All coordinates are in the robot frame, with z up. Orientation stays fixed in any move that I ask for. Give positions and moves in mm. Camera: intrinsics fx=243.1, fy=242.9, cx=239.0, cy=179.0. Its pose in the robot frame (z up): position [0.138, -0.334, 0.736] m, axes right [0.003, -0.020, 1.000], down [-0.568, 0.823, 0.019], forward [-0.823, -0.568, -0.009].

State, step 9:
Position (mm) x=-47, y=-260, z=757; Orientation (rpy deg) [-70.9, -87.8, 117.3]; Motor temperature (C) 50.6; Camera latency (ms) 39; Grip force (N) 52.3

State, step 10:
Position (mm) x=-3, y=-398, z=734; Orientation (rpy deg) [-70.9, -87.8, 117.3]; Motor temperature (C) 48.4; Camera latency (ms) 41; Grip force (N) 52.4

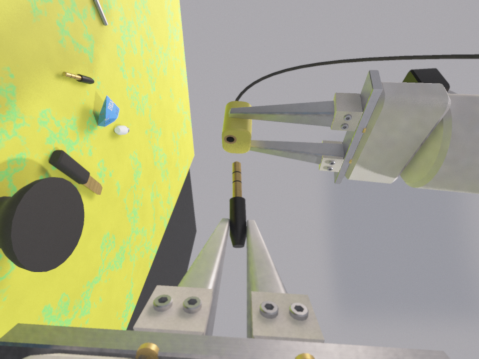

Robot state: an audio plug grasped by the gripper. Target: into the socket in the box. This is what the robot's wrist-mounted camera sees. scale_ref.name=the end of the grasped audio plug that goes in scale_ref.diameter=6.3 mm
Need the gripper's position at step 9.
x=-47, y=-260, z=757
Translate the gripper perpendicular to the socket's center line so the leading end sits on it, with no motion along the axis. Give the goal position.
x=-8, y=-398, z=727
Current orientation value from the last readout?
[-70.9, -87.8, 117.3]
